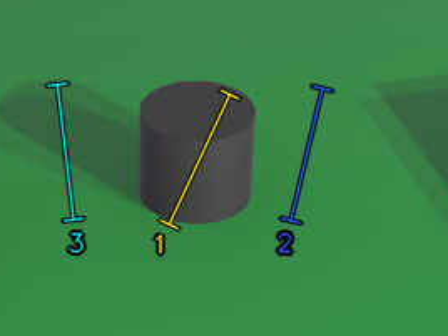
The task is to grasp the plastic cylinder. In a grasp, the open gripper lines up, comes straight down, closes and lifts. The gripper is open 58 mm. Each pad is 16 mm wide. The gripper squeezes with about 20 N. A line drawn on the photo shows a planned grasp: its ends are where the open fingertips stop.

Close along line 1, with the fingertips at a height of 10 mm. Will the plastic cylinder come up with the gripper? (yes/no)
yes
